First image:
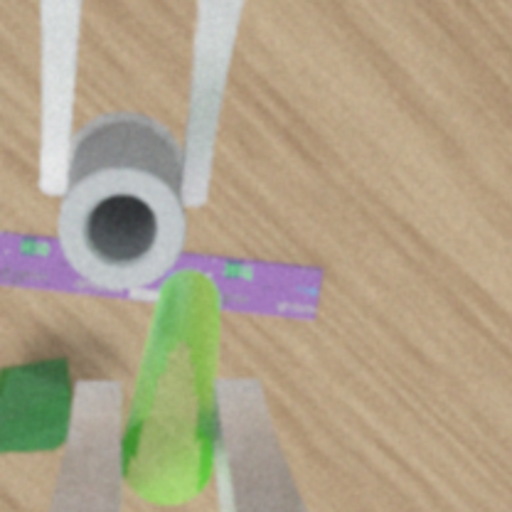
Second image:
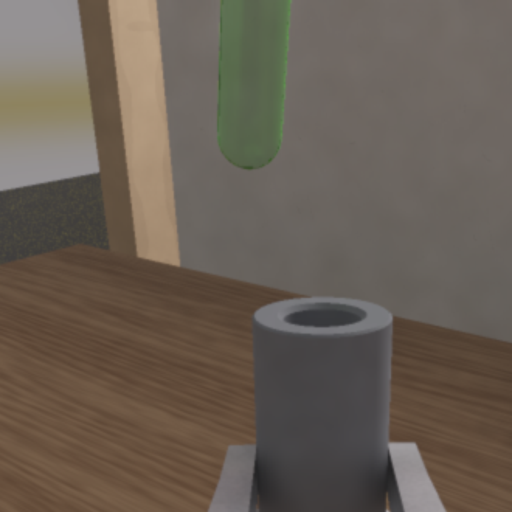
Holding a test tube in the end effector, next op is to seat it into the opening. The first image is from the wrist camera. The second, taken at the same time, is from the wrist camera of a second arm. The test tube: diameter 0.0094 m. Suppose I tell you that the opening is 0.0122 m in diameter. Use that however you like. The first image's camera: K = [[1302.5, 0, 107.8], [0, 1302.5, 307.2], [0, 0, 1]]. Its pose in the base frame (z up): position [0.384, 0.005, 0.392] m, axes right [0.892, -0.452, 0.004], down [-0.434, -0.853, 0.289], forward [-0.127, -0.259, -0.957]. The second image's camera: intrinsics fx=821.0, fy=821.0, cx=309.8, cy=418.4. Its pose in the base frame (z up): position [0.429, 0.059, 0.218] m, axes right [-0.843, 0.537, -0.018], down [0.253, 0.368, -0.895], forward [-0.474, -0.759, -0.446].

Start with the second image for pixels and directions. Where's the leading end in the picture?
(248, 168)
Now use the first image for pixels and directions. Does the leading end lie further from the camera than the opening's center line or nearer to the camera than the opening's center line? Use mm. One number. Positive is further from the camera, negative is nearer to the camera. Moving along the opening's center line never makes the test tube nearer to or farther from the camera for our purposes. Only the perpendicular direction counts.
4.7
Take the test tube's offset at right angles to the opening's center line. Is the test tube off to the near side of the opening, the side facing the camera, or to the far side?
far
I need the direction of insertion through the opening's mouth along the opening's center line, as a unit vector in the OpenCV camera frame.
[0.01, -0.35, 0.94]
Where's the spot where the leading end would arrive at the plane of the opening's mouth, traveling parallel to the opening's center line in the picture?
(184, 251)
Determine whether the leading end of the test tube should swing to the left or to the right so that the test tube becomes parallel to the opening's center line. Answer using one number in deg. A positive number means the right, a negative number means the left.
-4
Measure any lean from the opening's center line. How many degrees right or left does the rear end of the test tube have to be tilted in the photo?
4° right.
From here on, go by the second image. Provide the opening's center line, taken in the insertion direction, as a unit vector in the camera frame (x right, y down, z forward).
[0.01, 0.92, 0.39]
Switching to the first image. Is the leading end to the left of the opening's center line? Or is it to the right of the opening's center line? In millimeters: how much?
right, 10.3 mm
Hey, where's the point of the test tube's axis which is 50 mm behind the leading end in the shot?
(177, 383)
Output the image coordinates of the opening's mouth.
(122, 229)
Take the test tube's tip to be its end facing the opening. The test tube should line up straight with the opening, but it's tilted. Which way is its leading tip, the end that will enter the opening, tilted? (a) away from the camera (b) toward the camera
a
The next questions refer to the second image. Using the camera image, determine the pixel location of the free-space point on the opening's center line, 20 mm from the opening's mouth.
(322, 180)
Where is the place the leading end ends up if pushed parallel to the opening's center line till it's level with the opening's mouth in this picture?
(252, 309)
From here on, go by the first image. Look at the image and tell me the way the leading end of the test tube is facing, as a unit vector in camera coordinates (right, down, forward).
[0.09, -0.22, 0.97]
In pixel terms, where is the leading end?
(189, 293)
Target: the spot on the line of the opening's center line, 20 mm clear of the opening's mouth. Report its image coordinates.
(122, 266)
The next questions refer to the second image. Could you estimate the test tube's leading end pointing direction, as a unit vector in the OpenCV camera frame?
[-0.08, 0.86, 0.49]
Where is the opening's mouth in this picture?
(322, 314)
